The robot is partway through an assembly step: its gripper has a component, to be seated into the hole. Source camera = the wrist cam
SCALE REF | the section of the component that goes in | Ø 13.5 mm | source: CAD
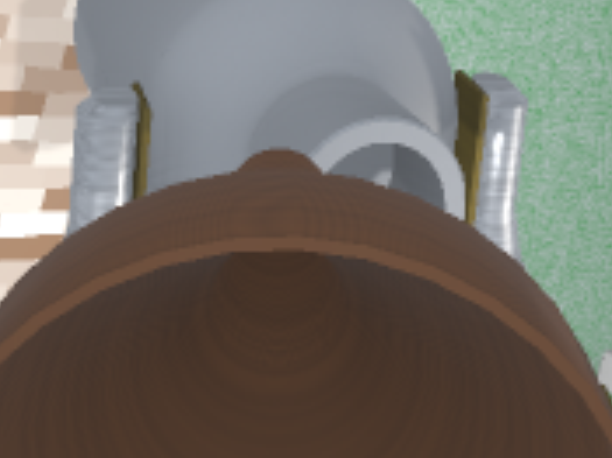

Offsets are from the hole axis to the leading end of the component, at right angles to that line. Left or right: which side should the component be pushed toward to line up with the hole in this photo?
right
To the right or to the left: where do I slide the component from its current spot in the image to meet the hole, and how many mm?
To the right, 13.7 mm
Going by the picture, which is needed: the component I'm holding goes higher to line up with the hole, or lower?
lower
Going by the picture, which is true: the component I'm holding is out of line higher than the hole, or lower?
higher
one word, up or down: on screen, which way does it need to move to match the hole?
down
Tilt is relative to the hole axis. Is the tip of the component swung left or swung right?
It's swung right.
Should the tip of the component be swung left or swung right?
It should be swung left.
